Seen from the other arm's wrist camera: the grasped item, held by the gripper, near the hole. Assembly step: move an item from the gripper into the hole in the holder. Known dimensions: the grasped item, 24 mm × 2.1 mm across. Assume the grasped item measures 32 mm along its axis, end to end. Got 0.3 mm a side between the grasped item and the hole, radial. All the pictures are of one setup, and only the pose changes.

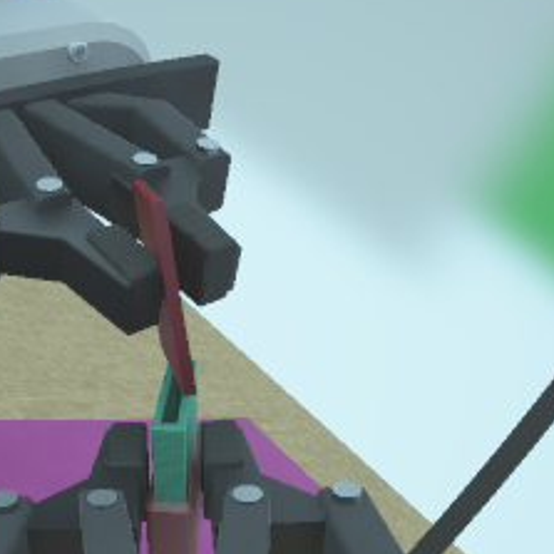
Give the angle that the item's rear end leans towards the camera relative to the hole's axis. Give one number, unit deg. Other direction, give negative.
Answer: -1

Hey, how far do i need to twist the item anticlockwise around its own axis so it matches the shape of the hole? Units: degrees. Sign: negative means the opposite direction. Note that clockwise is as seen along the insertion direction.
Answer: -16

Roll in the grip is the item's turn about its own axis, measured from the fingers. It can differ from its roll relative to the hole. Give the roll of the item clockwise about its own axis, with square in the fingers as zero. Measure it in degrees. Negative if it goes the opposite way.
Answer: 26
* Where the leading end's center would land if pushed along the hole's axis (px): (178, 384)

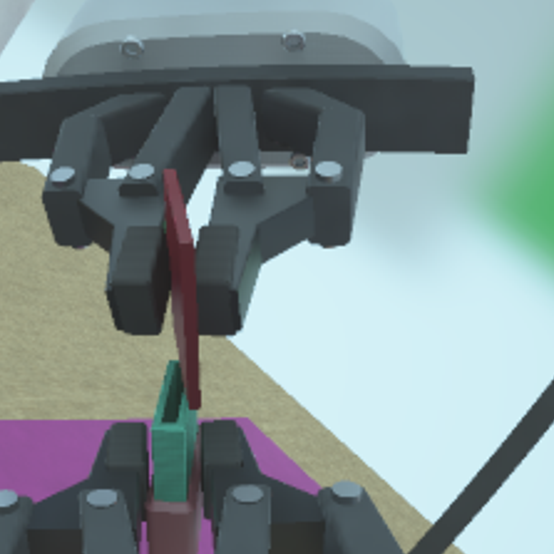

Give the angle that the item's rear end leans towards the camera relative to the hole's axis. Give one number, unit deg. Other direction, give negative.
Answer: 16

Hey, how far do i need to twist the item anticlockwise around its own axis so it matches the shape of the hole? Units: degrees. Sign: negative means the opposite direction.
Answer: -11

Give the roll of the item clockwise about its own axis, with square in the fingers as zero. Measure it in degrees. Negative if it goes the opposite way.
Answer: -16
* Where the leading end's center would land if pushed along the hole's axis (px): (186, 382)

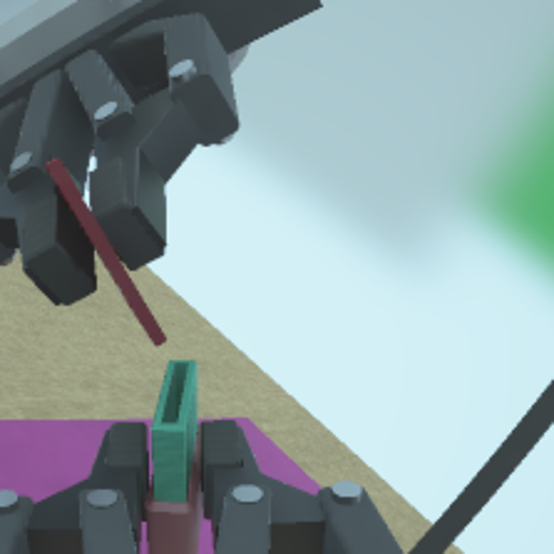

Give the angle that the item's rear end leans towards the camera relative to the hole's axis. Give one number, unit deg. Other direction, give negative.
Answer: -4

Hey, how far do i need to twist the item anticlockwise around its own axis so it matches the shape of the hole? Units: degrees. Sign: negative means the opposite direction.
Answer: -18

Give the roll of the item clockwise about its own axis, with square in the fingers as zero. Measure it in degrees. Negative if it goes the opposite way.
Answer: -18
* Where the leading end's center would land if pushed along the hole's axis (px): (152, 393)

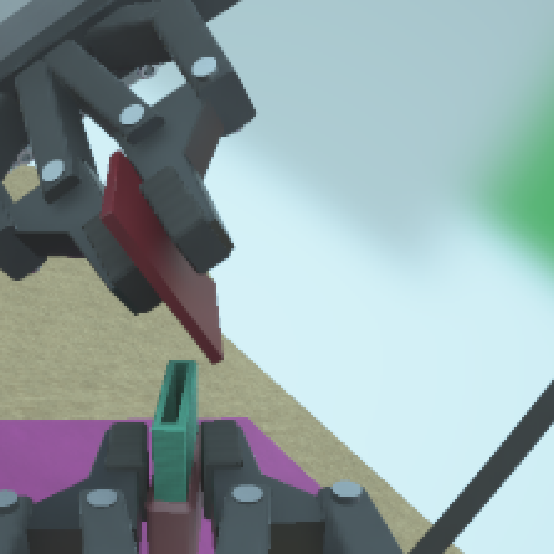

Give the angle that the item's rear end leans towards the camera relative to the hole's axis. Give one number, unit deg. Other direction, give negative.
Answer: 15

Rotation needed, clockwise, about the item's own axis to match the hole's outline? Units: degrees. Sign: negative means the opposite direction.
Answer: 2

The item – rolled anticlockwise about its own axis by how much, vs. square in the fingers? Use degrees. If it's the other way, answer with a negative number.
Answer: -12
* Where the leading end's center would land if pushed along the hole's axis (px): (214, 376)

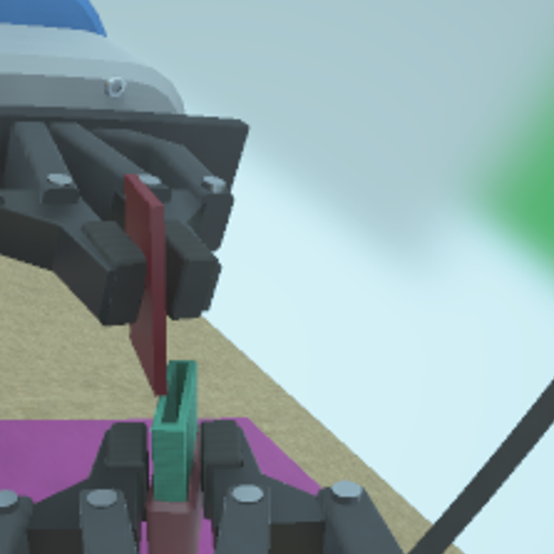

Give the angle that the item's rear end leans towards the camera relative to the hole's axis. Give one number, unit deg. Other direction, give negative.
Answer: 3

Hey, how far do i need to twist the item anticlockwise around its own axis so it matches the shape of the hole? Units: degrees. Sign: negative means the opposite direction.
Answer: -18

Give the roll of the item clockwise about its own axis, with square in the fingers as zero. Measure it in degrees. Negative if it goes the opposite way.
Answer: 18
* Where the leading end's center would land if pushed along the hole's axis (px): (147, 380)

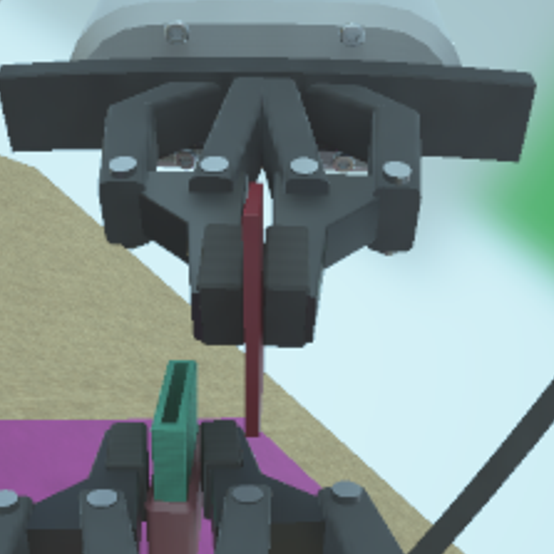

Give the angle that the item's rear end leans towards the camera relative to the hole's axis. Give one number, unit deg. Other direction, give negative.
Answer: 0

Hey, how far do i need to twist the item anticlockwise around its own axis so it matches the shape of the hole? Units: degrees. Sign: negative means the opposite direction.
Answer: 2

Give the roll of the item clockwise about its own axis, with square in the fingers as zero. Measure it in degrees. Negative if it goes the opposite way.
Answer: 0
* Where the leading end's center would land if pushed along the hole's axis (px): (255, 425)

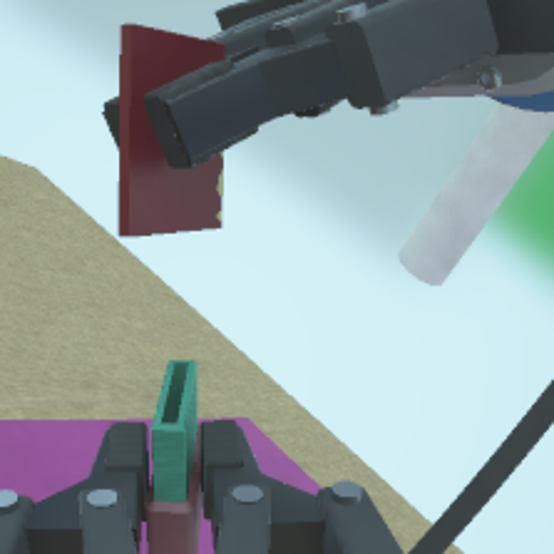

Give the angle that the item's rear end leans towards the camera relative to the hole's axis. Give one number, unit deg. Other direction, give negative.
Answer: -9

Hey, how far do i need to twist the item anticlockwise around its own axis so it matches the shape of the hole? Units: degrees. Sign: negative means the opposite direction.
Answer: 33

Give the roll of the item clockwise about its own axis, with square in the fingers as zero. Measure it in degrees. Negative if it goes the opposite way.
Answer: -21
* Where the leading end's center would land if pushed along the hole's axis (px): (177, 390)

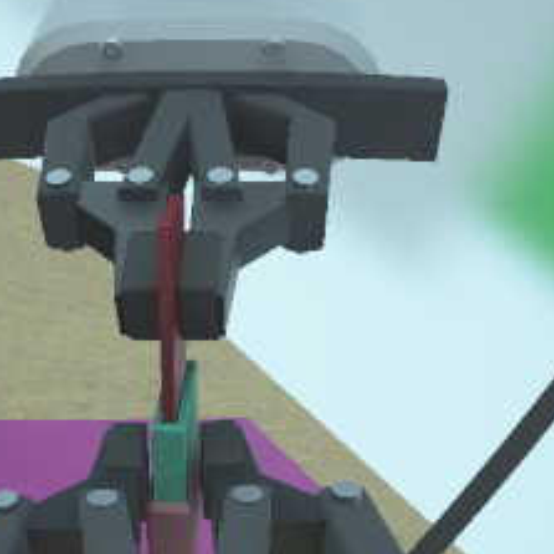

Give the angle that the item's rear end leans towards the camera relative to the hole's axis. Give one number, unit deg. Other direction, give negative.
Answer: 0

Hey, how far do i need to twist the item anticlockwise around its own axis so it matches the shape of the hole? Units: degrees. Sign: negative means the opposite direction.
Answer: 0

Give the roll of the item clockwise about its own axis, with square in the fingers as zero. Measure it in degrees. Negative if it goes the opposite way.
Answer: 0
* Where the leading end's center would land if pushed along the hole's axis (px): (175, 390)
